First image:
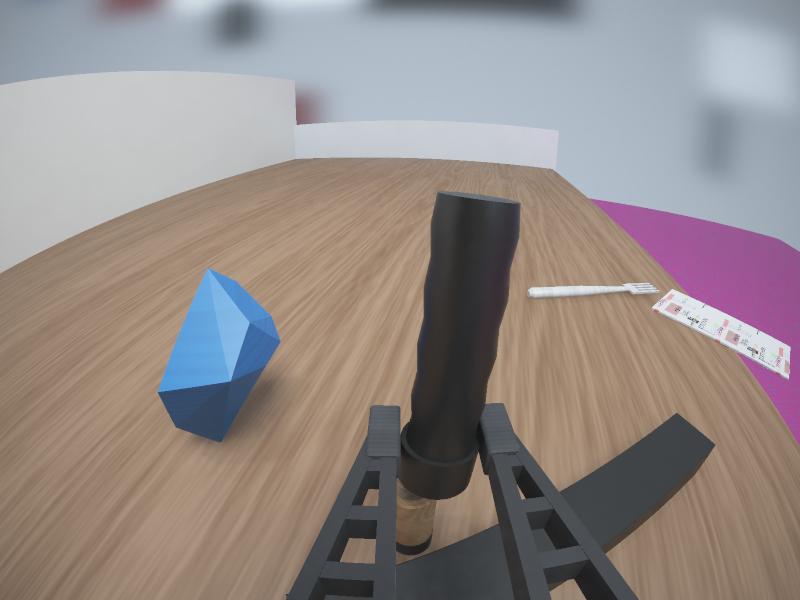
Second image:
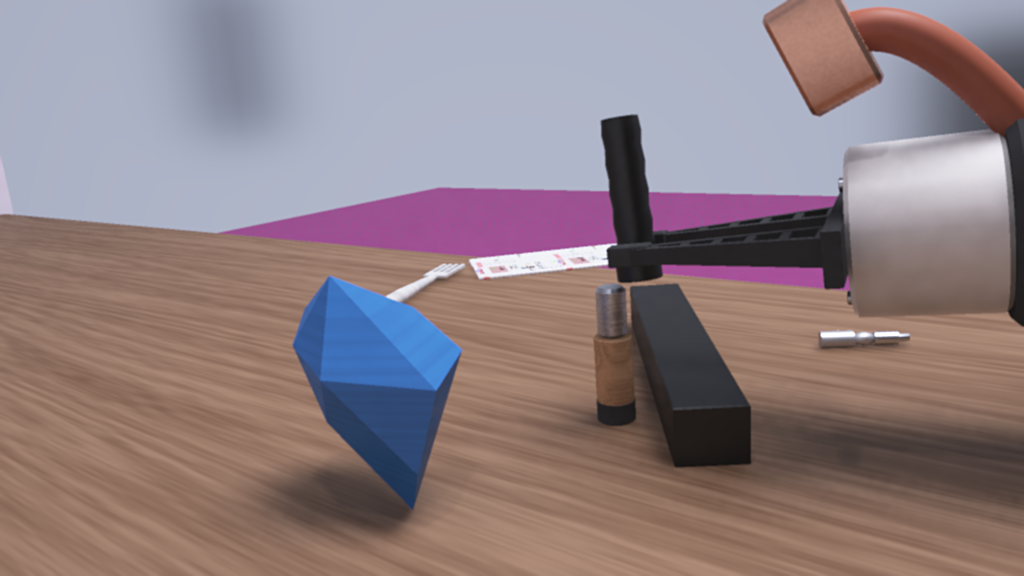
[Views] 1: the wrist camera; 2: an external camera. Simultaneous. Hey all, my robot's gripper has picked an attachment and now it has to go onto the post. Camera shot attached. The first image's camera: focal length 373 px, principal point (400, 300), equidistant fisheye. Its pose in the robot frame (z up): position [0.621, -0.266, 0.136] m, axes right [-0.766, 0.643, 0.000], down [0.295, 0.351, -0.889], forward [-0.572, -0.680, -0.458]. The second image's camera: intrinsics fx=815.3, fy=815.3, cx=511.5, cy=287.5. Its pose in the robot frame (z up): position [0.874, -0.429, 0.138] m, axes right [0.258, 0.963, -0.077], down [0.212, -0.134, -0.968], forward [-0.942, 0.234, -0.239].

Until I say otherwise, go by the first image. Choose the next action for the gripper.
Swing the attachment's rear end 4° to the left and 7° nearer to the camera, pivoting on its bottom. Move the attachment 5.4 mm to the left and 10.8 mm further from the camera. Then slide it straight on.
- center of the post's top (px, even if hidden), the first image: (414, 445)
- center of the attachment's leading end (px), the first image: (433, 472)
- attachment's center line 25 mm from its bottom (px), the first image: (449, 390)
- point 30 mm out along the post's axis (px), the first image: (417, 356)
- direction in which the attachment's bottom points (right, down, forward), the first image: [-0.08, 0.93, 0.35]
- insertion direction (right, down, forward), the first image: [0.00, 0.89, 0.46]
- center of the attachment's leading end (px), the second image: (640, 279)
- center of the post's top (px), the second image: (610, 286)
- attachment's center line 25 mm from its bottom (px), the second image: (632, 217)
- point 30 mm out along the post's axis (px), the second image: (606, 212)
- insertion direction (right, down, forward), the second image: [0.08, 0.97, 0.24]
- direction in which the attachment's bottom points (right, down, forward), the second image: [0.15, 0.98, 0.11]
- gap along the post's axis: 2.4 mm
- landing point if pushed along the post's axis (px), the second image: (640, 284)
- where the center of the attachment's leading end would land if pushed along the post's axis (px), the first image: (433, 478)
